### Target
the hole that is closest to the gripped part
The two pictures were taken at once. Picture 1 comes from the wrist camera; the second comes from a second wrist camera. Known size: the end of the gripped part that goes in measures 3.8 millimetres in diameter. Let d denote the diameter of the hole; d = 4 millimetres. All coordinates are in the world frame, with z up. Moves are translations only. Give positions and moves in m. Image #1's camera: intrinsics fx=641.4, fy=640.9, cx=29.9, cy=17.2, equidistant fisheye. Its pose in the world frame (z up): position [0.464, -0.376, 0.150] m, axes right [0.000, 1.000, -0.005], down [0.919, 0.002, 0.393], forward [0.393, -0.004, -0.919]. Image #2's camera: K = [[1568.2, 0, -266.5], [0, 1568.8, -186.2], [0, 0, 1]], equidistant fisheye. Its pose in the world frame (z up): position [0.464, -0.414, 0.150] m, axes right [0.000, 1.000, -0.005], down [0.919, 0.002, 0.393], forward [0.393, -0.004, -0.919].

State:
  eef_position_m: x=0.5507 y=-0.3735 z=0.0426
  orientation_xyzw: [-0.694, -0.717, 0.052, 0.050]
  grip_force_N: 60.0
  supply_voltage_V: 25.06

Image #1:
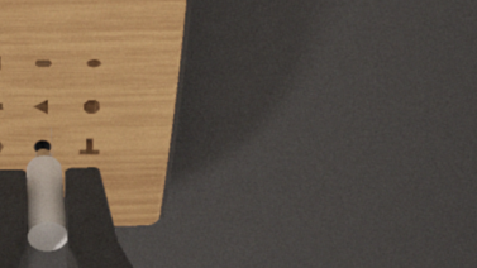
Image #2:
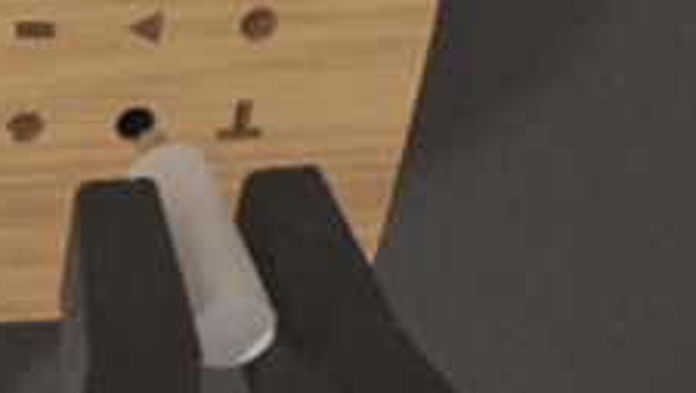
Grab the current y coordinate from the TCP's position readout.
-0.3735

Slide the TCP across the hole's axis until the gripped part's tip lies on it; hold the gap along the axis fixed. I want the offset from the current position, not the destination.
x=0.0023 y=-0.0001 z=0.0000
